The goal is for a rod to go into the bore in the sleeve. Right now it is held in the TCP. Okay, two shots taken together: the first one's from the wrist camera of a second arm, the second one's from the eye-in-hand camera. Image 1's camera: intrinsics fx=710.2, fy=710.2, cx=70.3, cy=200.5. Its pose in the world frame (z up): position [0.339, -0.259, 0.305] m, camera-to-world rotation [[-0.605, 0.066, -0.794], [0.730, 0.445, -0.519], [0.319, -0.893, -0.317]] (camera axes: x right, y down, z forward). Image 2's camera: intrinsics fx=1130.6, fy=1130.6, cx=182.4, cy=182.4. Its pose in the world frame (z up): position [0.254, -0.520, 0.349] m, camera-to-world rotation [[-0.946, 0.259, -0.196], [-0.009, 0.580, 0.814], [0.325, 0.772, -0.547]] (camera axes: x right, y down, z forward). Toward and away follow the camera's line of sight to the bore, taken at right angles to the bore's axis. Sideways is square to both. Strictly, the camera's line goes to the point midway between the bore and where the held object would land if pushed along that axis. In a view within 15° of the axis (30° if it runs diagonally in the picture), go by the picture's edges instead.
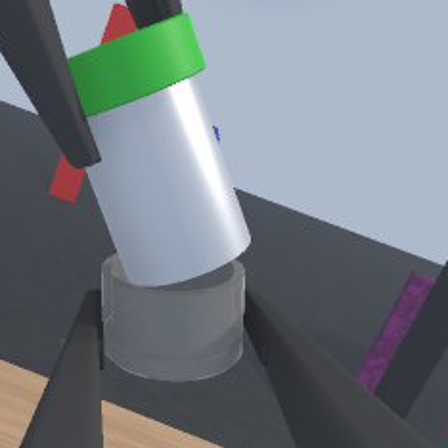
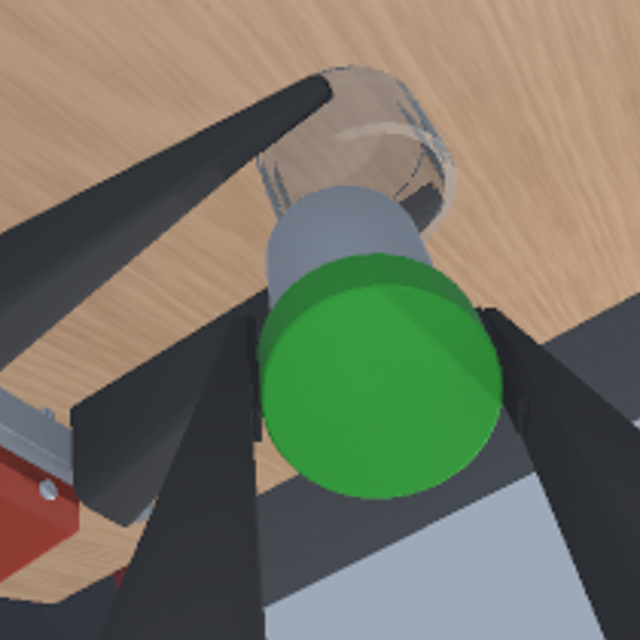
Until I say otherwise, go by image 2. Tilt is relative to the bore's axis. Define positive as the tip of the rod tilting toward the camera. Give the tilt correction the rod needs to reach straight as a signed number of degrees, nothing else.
19.8
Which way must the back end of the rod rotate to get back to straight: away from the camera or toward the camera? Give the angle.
Away from the camera, 19.8°
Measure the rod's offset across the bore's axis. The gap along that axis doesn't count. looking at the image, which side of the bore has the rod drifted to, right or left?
left
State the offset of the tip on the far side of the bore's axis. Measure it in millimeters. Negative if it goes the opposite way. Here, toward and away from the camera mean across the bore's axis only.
6
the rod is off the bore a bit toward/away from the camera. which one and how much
away, 6 mm
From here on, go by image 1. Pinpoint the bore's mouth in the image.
(172, 267)
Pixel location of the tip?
(187, 257)
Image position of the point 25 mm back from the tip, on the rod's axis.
(153, 164)
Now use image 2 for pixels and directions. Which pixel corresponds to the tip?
(343, 258)
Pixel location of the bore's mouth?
(368, 200)
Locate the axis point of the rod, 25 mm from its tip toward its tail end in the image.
(358, 311)
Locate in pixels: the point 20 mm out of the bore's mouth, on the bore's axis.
(399, 261)
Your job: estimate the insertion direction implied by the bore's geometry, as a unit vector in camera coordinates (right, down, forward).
[-0.16, -0.58, 0.80]
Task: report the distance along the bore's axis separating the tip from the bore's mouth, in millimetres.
7
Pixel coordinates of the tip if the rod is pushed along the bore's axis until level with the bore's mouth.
(334, 238)
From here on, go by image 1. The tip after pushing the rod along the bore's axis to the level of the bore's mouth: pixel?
(187, 282)
